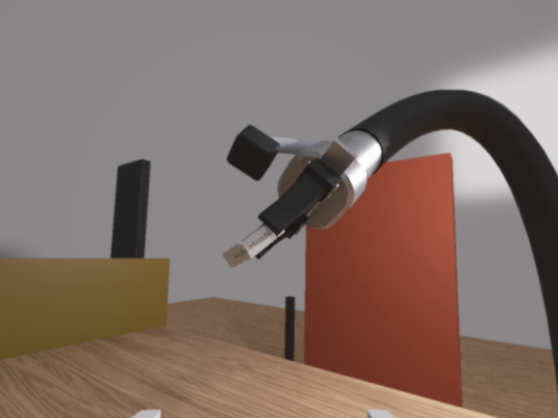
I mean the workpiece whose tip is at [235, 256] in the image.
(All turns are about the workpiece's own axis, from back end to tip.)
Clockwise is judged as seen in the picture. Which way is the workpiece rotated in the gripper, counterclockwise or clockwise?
Clockwise
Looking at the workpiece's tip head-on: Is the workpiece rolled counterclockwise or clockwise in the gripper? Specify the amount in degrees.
Clockwise, 17.5 degrees
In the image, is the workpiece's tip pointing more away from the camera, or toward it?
Toward
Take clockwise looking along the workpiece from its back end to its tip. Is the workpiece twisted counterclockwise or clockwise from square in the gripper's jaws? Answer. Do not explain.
Counterclockwise
